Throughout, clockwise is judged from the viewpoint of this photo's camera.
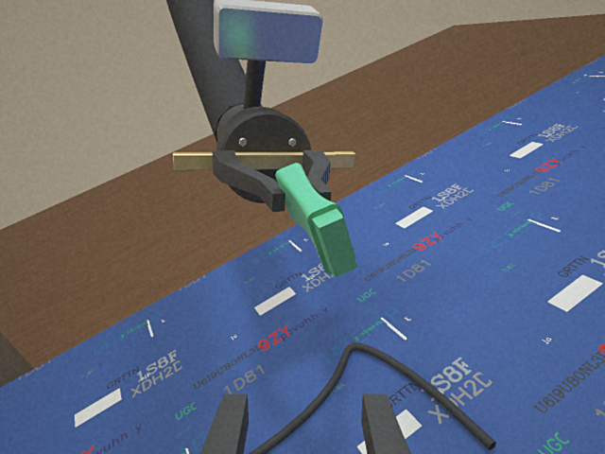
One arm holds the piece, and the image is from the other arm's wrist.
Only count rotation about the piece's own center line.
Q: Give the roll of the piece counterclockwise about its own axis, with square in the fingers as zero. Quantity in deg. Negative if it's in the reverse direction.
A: 22

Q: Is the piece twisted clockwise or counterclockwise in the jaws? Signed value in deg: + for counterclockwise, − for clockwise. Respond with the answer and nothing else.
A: 22
